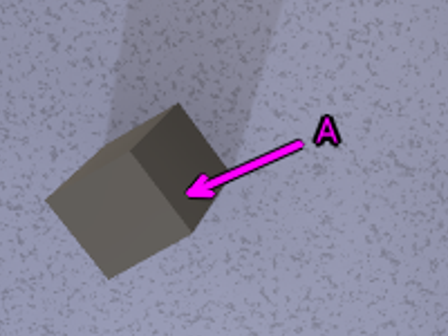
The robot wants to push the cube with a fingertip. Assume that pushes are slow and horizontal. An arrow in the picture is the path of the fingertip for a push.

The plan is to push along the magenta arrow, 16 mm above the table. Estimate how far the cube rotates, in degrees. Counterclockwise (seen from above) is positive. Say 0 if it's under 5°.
-22
